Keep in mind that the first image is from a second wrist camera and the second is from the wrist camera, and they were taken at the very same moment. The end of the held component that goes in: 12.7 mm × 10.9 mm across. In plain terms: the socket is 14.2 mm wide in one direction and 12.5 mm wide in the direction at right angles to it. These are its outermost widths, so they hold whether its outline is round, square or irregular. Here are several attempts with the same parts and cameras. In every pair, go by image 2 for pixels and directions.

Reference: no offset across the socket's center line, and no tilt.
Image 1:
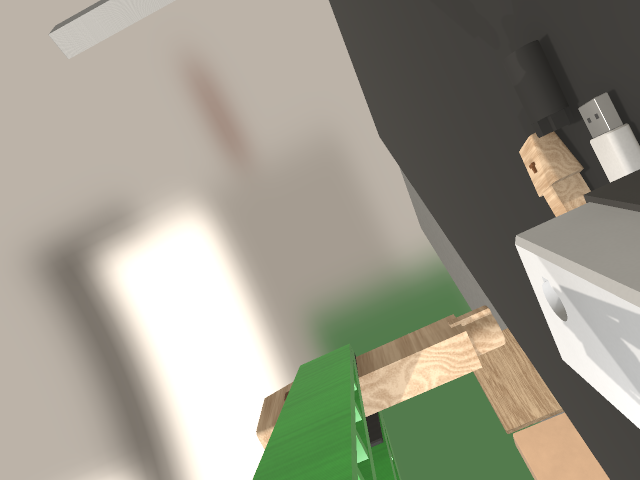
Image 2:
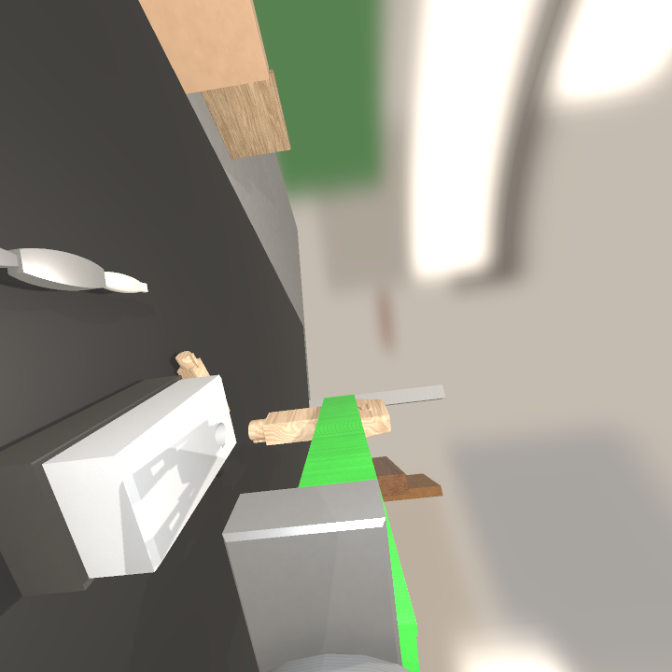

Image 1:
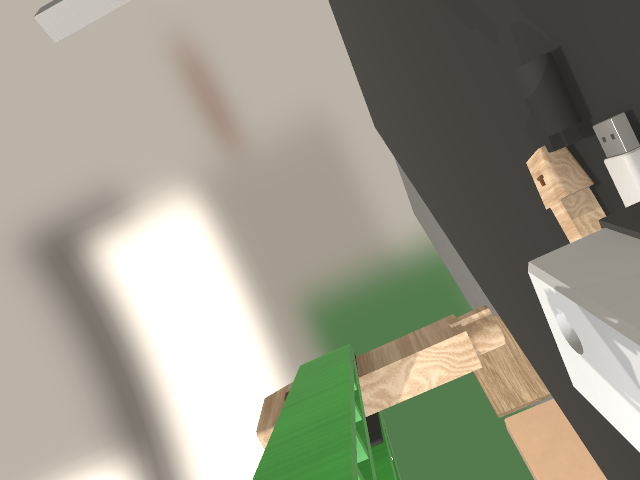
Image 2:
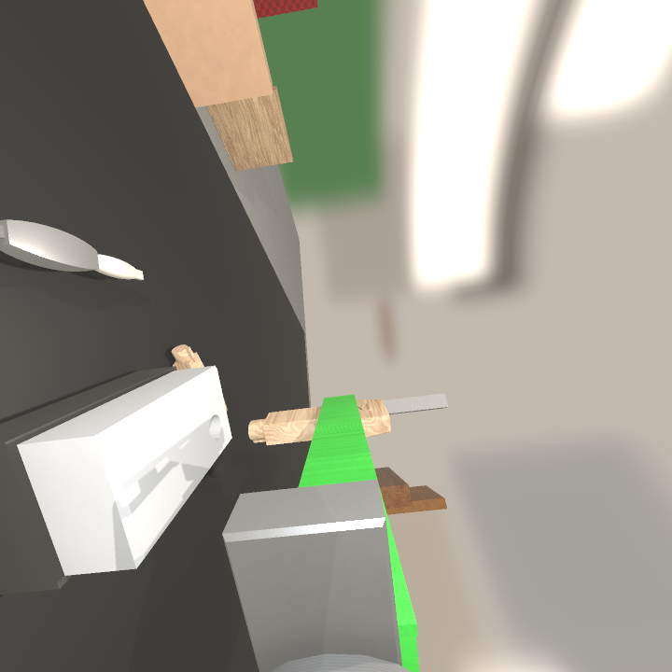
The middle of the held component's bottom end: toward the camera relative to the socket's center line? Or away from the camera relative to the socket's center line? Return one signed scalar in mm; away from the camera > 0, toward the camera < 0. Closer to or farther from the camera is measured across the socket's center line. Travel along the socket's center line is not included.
8.8
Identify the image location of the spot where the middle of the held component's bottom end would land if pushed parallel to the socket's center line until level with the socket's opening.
(223, 433)
